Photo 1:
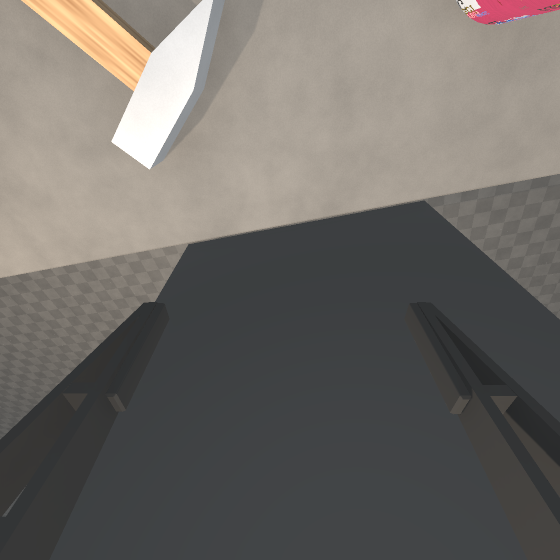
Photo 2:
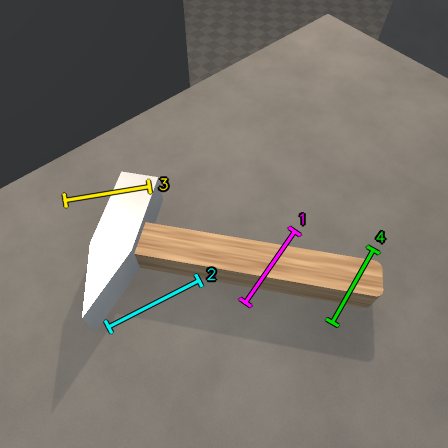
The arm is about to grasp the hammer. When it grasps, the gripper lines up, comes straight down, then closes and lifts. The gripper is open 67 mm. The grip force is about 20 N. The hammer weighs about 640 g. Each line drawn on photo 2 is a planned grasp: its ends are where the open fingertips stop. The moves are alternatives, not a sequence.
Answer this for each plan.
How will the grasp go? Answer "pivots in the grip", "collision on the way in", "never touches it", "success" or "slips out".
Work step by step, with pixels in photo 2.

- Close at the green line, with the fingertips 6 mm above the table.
Open fingertips: [332, 322] and [373, 249]
Way in: clear.
The fingers overlap it by 16 mm from their tips.
Width at the pads: 31 mm
Once gripped, the pads press on it about 20° from head-on.
Weight: about 640 g
Center of mass: [135, 237], 159 mm horizontally from the middle of where it's gripped
That's more twist than the pads can resist.
Answer: pivots in the grip

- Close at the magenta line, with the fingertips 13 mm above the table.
Open fingertips: [245, 302] and [294, 231]
Way in: clear.
The fingers overlap it by 9 mm from their tips.
Width at the pads: 30 mm
Once gripped, the pads press on it about 25° from head-on.
Weight: about 640 g
Center of mass: [135, 237], 99 mm horizontally from the middle of where it's gripped
That's more twist than the pads can resist.
Answer: pivots in the grip
